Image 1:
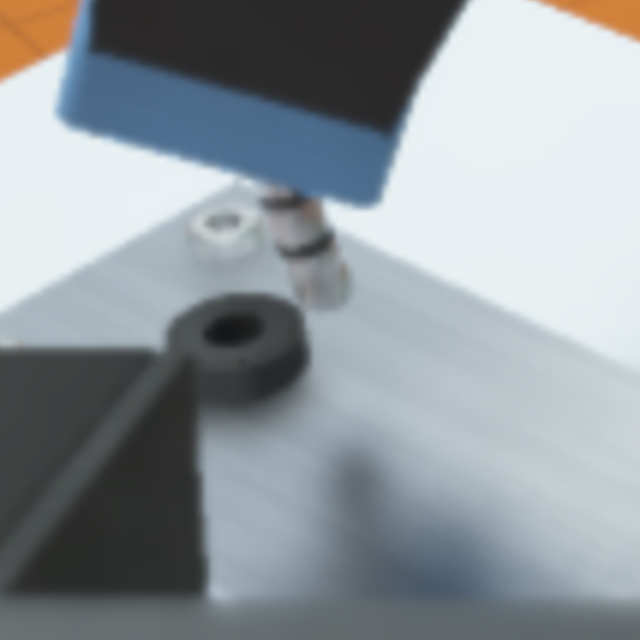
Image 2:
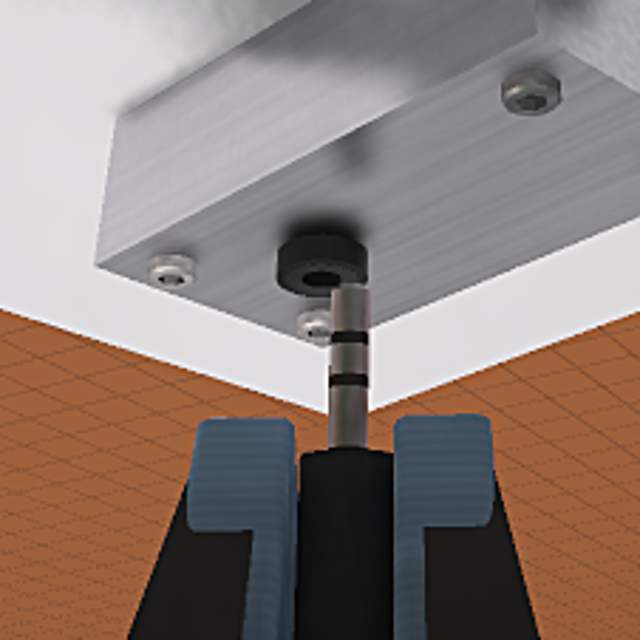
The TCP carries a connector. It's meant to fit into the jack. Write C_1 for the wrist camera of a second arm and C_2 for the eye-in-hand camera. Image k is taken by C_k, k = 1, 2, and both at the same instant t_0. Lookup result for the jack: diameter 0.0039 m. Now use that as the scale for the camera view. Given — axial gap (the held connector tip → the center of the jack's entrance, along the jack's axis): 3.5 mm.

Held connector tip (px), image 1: [329, 300]
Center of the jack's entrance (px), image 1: [234, 330]
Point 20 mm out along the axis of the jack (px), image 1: [177, 47]
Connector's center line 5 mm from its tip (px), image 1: [303, 233]
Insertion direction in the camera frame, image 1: [0.04, 0.79, 0.61]
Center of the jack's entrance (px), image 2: [322, 279]
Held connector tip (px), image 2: [350, 286]
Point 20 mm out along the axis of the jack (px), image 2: [314, 505]
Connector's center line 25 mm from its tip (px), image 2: [345, 605]
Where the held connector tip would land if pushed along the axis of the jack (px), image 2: [351, 248]
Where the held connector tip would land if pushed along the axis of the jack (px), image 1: [338, 348]
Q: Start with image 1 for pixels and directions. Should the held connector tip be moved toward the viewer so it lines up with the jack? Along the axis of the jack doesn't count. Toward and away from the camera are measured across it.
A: No
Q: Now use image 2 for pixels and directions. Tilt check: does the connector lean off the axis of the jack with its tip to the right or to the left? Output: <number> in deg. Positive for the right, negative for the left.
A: 0
